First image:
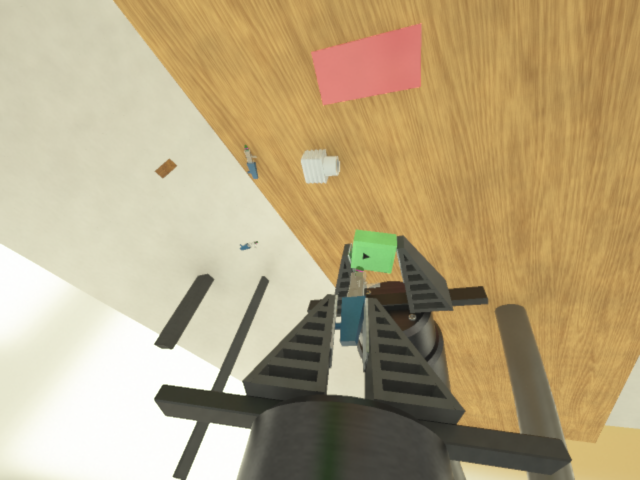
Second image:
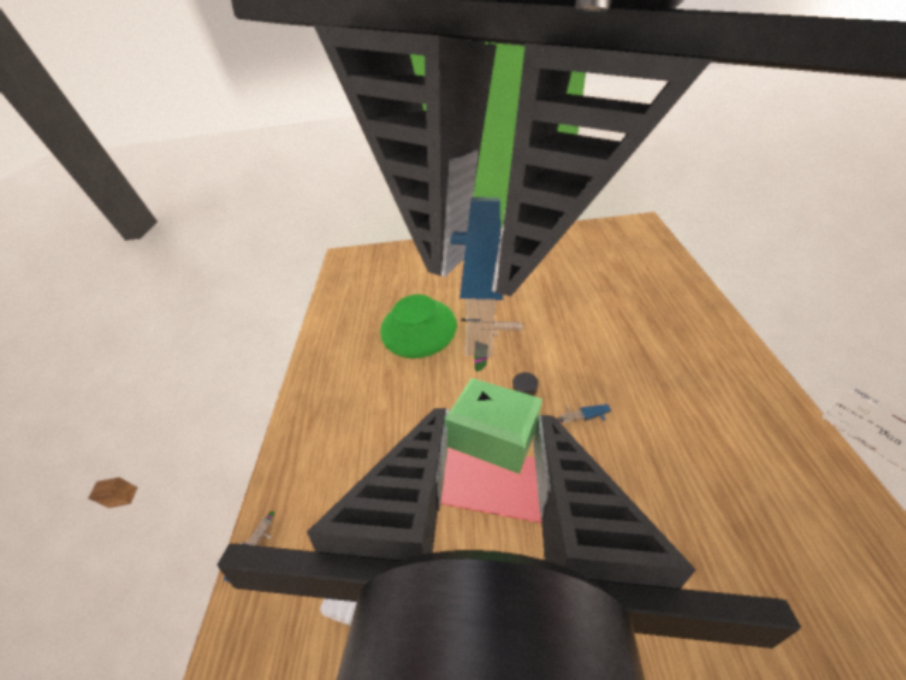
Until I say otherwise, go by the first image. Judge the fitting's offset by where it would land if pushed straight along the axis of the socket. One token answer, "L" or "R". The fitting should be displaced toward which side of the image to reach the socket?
R
